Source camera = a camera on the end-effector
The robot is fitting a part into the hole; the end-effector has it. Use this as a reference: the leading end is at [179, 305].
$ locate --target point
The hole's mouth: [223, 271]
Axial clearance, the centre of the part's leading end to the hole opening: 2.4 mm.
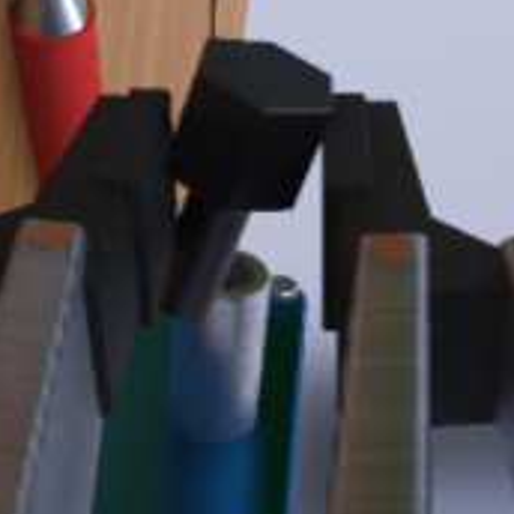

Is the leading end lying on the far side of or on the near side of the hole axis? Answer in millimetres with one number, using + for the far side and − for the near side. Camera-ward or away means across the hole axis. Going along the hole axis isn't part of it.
-12
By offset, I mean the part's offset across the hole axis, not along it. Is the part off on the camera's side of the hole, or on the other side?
the camera's side
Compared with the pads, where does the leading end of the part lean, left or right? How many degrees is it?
left, 18.7°
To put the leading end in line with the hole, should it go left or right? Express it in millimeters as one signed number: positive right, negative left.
6
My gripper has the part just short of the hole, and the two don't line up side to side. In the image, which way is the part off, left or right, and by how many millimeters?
Left, 6 mm
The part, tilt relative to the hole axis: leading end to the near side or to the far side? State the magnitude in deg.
far side, 1.6°
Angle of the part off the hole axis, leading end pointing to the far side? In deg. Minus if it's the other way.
1.6
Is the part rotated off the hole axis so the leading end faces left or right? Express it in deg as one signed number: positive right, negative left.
-12.9
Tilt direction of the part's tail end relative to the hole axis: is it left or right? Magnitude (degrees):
right, 12.9°
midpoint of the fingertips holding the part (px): [248, 162]
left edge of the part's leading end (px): [155, 299]
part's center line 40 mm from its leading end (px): [264, 83]
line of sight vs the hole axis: 52.7°
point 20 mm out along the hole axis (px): [232, 167]
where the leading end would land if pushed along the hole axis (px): [178, 317]
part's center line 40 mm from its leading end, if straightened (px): [194, 66]
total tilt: 13.0°
